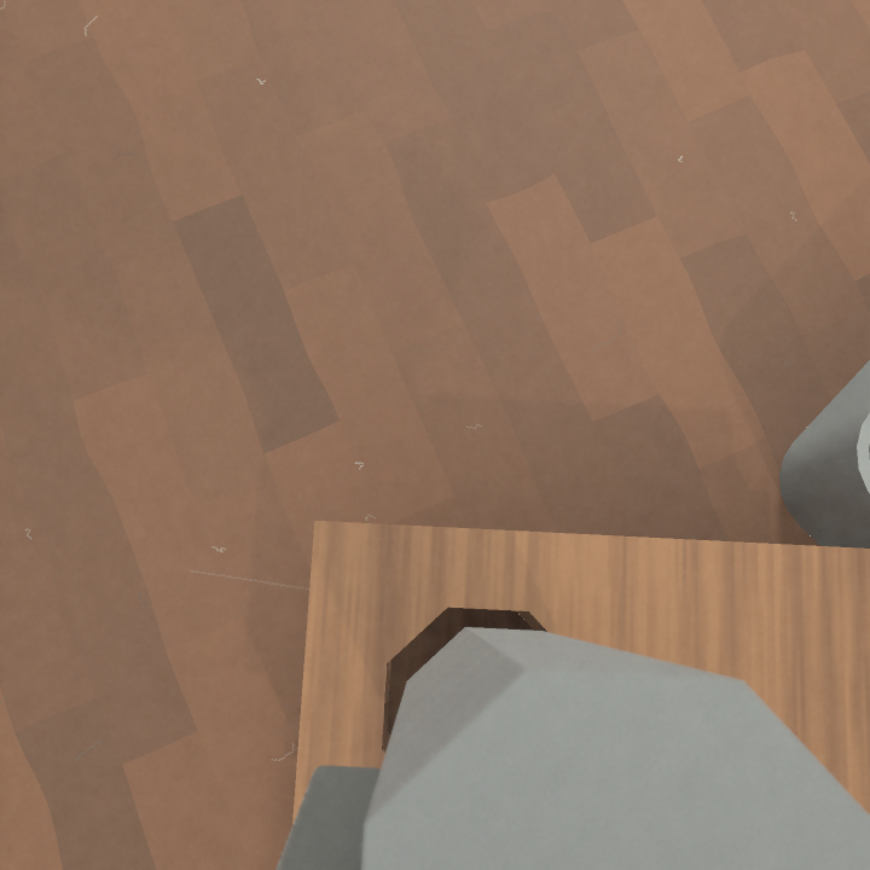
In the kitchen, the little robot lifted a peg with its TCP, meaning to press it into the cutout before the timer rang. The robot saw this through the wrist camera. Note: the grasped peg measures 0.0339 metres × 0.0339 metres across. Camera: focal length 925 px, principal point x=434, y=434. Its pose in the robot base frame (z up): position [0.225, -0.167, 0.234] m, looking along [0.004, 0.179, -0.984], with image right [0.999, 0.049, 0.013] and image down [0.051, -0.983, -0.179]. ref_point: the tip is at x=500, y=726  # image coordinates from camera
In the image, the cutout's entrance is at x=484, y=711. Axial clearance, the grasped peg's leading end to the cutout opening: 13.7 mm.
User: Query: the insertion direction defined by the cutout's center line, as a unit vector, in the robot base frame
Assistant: [0.00, 0.00, -1.00]
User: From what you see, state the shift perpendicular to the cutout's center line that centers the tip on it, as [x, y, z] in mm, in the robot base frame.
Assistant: [-1.9, 1.0, 0.0]
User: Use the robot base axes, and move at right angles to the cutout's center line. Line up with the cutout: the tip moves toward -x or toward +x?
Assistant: -x
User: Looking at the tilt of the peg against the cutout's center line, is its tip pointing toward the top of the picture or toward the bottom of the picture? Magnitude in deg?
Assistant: 0°
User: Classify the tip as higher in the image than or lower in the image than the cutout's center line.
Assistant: Lower
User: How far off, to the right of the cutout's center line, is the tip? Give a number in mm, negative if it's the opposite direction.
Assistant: 1.9
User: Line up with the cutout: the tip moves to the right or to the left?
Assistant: Left
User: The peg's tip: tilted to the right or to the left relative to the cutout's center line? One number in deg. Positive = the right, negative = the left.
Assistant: 0
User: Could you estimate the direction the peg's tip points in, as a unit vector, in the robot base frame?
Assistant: [0.01, 0.00, -1.00]
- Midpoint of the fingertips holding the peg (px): x=547, y=818
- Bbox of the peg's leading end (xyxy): [403, 627, 596, 828]
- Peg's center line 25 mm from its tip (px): x=512, y=748
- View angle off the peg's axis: 8°
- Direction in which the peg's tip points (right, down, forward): [-0.01, 0.18, 0.98]
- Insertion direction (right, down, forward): [-0.01, 0.18, 0.98]
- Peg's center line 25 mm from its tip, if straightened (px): x=514, y=748
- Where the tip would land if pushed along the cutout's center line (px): x=494, y=717
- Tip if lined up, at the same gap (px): x=489, y=720
